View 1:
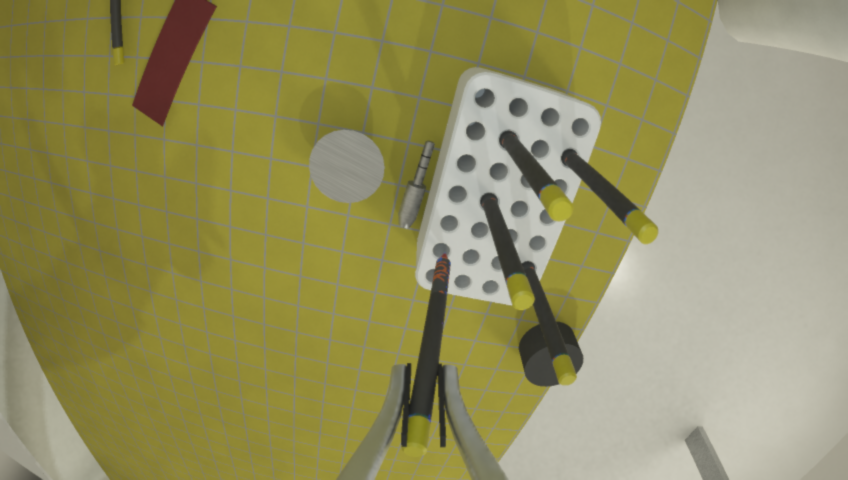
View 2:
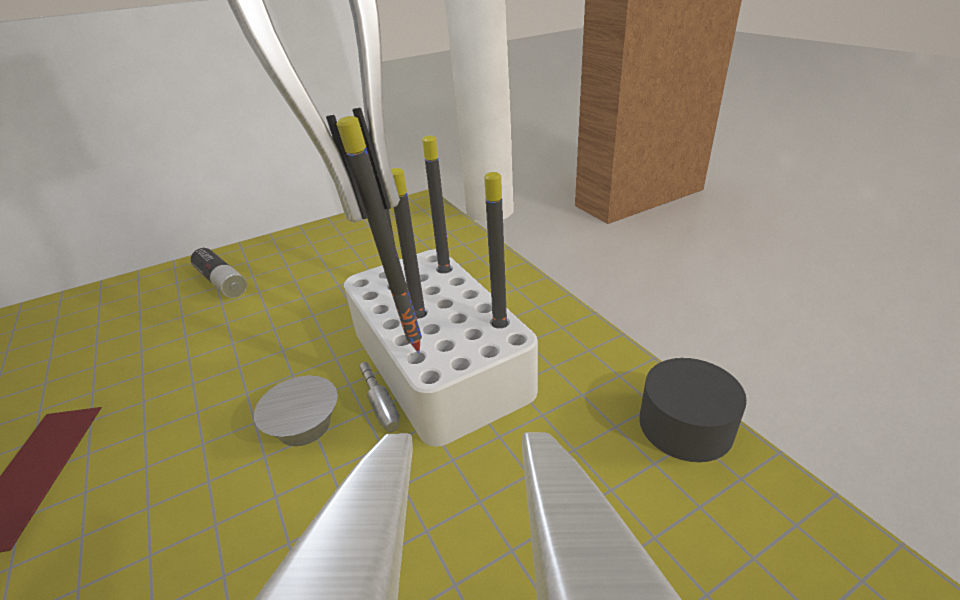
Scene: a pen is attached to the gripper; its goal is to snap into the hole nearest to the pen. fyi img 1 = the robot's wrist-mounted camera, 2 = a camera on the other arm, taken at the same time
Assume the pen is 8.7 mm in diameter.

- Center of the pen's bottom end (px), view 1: (445, 252)
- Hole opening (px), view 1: (441, 251)
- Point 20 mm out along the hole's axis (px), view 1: (442, 269)
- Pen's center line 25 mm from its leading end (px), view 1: (441, 275)
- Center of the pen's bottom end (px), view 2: (418, 353)
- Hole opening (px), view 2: (415, 356)
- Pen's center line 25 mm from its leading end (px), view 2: (408, 320)
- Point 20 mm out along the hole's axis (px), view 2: (410, 329)
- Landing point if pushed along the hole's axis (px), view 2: (419, 355)
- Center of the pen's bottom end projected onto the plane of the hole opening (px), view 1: (444, 251)
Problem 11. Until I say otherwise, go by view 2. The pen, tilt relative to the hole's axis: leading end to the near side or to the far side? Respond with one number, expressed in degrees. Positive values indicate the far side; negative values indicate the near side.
3
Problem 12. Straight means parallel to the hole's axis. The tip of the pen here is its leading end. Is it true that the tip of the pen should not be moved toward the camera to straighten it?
No
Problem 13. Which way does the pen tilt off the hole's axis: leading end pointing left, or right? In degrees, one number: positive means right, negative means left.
5
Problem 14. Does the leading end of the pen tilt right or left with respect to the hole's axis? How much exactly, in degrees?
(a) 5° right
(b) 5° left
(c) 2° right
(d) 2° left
a
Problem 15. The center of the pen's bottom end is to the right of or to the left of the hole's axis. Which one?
Right
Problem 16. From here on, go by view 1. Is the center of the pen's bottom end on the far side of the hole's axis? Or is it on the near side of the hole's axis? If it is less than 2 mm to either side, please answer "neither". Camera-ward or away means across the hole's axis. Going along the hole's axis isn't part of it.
neither
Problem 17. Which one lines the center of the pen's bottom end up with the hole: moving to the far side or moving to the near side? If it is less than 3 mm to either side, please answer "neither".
neither
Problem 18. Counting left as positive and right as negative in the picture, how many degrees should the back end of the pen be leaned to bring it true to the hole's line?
-6°
